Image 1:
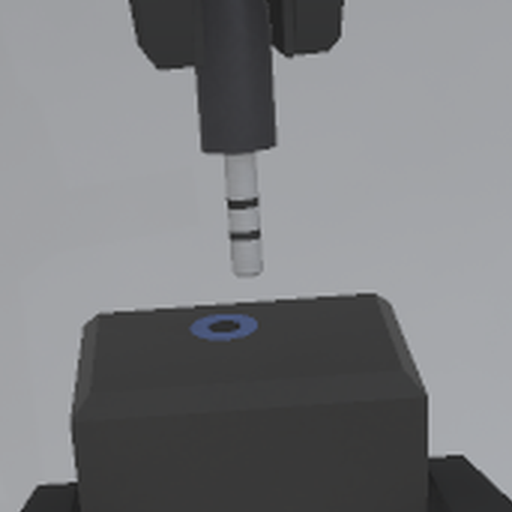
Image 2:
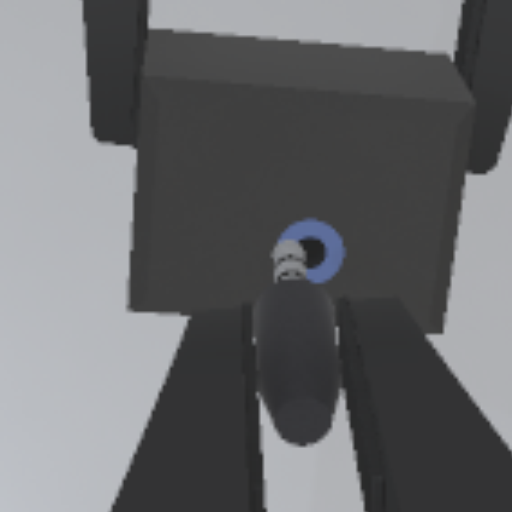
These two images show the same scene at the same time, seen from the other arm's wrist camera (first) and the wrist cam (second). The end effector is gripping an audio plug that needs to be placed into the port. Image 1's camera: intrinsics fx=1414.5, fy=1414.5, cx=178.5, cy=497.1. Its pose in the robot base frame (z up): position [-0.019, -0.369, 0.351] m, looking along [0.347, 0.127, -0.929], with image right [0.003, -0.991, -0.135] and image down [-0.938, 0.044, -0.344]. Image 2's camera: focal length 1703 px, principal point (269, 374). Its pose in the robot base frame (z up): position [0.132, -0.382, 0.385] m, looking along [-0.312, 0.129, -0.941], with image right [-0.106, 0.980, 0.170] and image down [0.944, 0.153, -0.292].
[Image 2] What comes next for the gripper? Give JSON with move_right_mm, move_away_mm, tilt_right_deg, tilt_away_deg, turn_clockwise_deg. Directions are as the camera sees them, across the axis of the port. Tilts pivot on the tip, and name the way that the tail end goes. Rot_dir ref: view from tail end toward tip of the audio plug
{"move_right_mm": 2.4, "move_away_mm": 2.9, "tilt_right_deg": 1, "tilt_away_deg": -7, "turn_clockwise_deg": 0}
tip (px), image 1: (248, 275)
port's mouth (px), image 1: (224, 326)
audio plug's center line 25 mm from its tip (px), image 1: (232, 42)
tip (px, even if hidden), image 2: (288, 251)
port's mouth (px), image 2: (309, 252)
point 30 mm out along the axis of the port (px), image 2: (326, 354)
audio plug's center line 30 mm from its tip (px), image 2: (300, 394)
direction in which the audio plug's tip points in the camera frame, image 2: [-0.03, -0.52, 0.86]
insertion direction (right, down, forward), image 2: [-0.03, -0.40, 0.92]
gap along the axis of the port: 6.9 mm
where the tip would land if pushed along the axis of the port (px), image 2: (285, 231)
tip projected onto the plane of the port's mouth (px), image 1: (251, 332)
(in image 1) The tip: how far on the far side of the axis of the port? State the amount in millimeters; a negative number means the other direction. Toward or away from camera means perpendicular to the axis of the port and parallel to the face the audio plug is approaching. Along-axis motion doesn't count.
-2.2
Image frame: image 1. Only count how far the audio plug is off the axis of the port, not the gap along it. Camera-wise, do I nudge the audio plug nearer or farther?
farther
